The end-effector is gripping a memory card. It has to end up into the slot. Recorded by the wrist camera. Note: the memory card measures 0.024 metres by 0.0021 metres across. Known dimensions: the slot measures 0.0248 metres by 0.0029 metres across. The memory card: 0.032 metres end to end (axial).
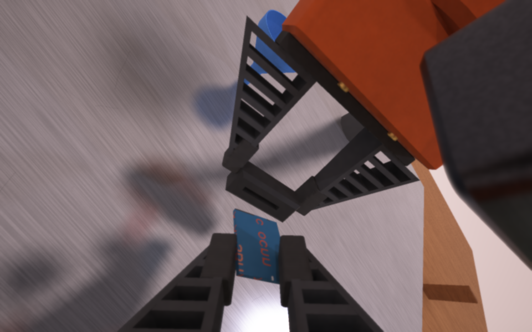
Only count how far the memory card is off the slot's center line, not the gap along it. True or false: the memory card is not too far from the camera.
True
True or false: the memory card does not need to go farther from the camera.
False
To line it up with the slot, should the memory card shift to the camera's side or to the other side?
the other side
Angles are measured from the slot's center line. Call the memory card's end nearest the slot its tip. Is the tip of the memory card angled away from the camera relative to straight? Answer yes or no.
no
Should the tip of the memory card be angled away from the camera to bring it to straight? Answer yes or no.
yes
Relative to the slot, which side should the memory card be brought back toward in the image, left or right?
Right
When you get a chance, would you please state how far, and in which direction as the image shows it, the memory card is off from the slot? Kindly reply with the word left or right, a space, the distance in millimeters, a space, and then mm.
left 4 mm
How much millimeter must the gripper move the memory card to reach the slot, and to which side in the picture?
4 mm to the right
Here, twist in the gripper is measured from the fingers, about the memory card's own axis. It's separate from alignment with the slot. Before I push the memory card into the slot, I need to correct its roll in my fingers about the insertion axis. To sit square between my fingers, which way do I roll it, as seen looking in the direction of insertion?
Counterclockwise
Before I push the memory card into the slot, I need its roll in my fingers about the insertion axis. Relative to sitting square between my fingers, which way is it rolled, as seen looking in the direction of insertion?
Clockwise
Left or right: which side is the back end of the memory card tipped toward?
Right
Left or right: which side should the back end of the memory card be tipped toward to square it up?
Left
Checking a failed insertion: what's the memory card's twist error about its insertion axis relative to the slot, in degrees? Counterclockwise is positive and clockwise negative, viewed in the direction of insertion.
6°
